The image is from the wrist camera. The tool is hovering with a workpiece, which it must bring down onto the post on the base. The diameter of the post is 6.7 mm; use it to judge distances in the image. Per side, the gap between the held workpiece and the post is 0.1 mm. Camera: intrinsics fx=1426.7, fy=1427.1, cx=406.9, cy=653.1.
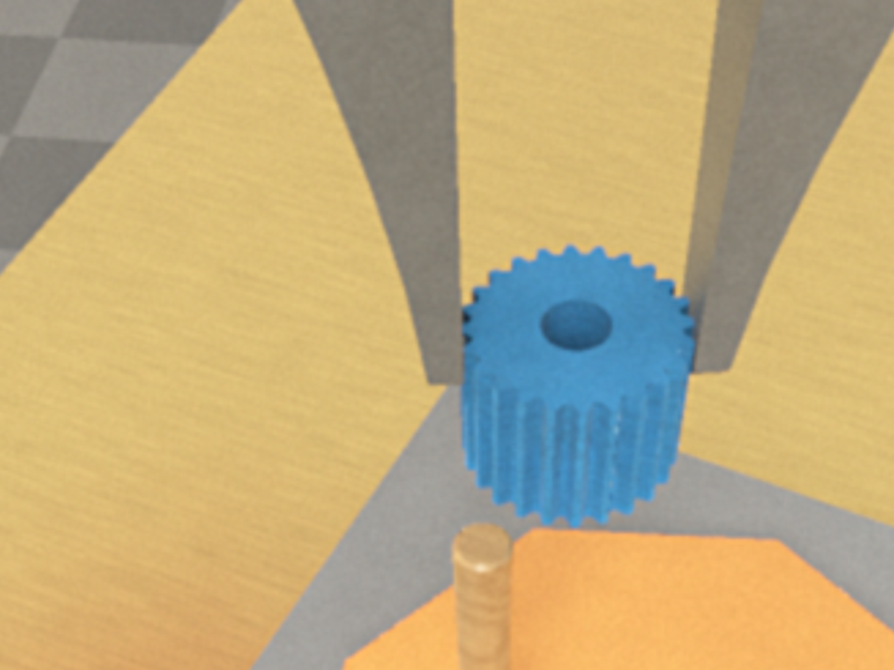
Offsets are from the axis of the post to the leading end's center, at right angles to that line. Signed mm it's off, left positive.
-9.0 mm
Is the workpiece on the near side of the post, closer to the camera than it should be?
No
